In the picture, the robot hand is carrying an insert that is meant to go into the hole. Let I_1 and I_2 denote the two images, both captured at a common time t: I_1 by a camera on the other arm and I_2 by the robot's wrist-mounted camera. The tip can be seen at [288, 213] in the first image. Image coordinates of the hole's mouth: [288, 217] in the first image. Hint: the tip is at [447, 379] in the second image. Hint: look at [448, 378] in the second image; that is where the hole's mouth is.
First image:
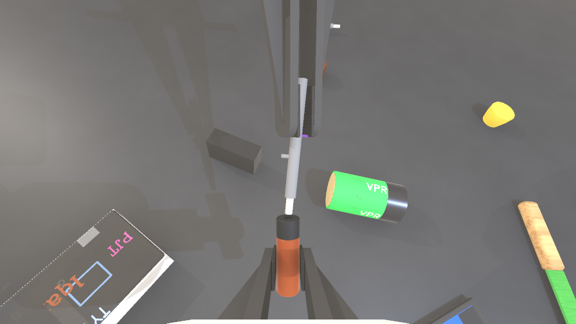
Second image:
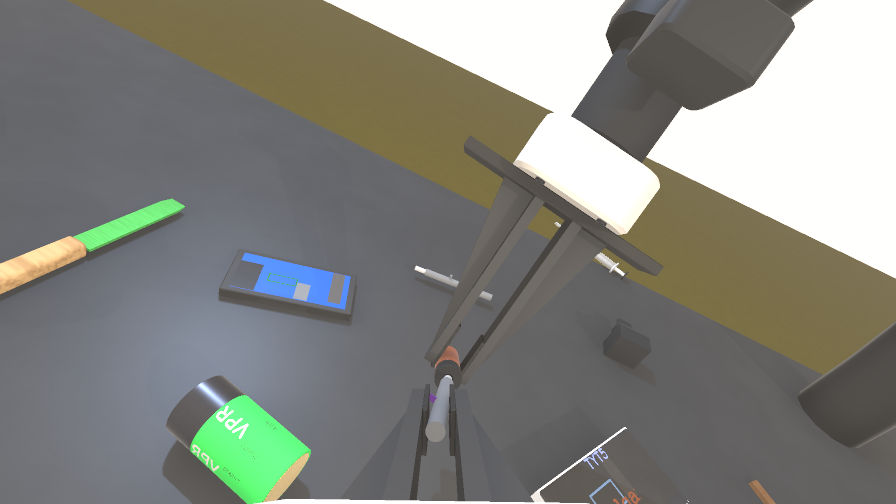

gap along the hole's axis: 2.3 mm
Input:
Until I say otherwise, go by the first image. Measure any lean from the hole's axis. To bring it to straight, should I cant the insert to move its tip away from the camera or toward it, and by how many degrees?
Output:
Tip toward the camera, 1.6°
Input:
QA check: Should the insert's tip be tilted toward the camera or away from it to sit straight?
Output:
The tip should be tilted 1.6° toward the camera.
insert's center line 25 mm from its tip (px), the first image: [292, 169]
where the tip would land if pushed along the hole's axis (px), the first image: [288, 217]
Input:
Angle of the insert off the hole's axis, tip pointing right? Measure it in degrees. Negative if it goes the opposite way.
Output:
-5.4
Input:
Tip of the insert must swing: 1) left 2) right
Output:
2
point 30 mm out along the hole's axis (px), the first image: [288, 163]
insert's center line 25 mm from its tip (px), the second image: [444, 392]
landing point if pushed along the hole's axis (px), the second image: [447, 378]
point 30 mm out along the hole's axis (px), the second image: [449, 400]
